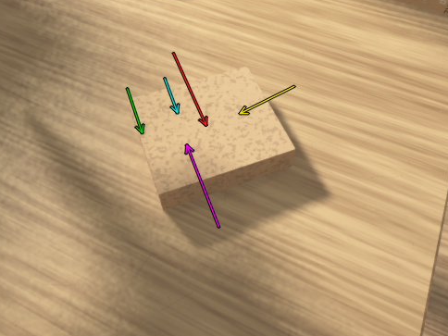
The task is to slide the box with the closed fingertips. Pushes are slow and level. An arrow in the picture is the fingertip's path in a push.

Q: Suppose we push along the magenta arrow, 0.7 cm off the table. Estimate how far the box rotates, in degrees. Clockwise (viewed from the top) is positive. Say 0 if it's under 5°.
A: 21
